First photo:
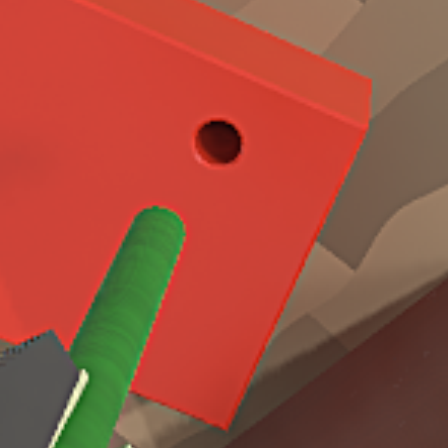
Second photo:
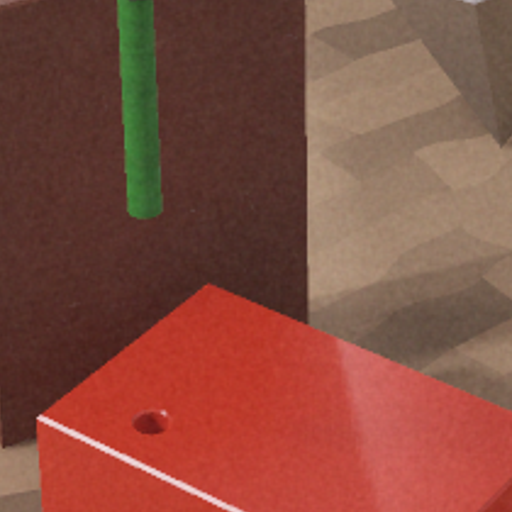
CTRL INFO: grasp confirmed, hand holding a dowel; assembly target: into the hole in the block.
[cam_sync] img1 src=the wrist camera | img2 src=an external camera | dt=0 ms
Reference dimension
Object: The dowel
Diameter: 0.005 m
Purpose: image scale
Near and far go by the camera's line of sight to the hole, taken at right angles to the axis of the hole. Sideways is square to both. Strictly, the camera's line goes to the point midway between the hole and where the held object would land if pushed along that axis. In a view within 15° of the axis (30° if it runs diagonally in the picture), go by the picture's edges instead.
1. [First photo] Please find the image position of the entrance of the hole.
(217, 144)

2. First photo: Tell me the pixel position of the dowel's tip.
(157, 232)

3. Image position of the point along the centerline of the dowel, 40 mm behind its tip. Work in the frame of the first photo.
(69, 436)

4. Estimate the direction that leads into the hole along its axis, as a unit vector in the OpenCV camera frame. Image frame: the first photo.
[0.00, -0.32, 0.95]

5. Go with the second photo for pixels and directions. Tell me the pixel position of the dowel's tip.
(145, 209)

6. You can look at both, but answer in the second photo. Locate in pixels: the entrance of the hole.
(151, 421)

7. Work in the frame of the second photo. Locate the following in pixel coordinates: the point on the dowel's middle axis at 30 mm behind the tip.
(136, 28)

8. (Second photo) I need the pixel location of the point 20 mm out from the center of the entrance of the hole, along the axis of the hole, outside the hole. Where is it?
(147, 315)

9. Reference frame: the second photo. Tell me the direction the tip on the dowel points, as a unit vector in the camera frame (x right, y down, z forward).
[0.04, 0.91, 0.42]

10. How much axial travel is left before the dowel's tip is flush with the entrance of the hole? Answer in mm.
40.0 mm

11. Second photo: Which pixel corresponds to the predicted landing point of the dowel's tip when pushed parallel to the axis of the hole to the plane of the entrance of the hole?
(154, 428)

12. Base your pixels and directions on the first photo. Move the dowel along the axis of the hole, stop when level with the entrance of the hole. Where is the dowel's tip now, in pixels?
(211, 132)

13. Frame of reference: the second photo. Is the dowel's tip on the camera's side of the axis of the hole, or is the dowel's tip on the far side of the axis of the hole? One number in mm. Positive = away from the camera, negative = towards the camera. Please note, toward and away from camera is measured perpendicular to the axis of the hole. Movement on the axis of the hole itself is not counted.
-1.6

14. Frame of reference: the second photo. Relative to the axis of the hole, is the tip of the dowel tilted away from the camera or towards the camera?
towards

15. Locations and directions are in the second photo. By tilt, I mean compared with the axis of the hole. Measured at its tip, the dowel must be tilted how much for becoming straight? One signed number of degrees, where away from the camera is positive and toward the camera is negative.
+2°
